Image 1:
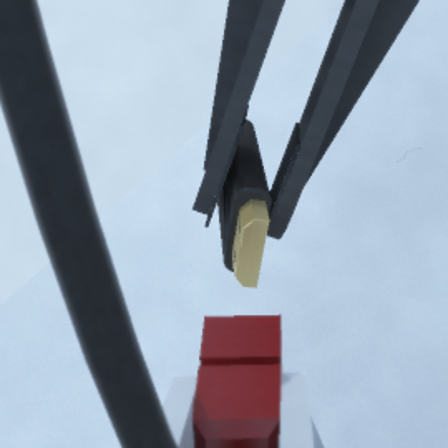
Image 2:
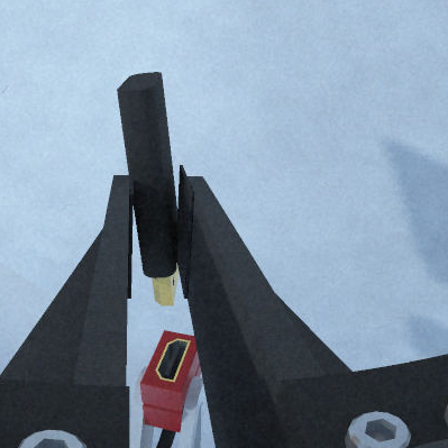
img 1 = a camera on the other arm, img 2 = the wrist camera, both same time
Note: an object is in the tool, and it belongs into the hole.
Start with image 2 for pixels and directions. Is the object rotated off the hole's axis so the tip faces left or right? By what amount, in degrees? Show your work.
Tip at (167, 289)
50 mm back along its center line: (140, 82)
If it were straight, that would be at (157, 90)
The difference has a component of 17.3 px left
At about 5.1 px/mm, that's 17.3 / 5.1 = 3.4 mm
Its rear end leans asin(3.4 / 50) = 4° that way, so its tip points right
Answer: 4° right

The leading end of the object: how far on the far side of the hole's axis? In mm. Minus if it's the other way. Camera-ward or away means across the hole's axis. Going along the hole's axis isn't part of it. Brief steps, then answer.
Image 2: tip at (167, 289), hole at (172, 358)
Image 1: tip at (250, 254), hole at (245, 368)
Let g be the gap along the axis, d the offset away from image 2's camera, and s the offset to the right in image 2
s ≈ -0.6 mm
In image 2 it looks 16.9 mm out along the axis: 0.63 g + 0.77 d = 16.9
In image 1 it looks 20.4 mm out along the axis: 0.65 g - 0.74 d - 0.19 s = 20.4
Solving: g = 29.1 mm, d = -1.9 mm
Answer: -1.9

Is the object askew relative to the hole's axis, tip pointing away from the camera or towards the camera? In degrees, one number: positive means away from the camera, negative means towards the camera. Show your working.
If it were straight, the object would be seen about 47° from end-on
It's seen about 55° from end-on
Its rear end leans 55 - 47 = 8° away from the camera, so its tip points towards the camera
Answer: -8

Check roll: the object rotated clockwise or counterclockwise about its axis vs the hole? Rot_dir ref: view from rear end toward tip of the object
Counterclockwise
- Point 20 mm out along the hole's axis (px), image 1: (249, 292)
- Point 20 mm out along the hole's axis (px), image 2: (170, 309)
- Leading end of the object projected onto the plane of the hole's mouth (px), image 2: (170, 364)
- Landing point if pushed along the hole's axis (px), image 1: (245, 358)
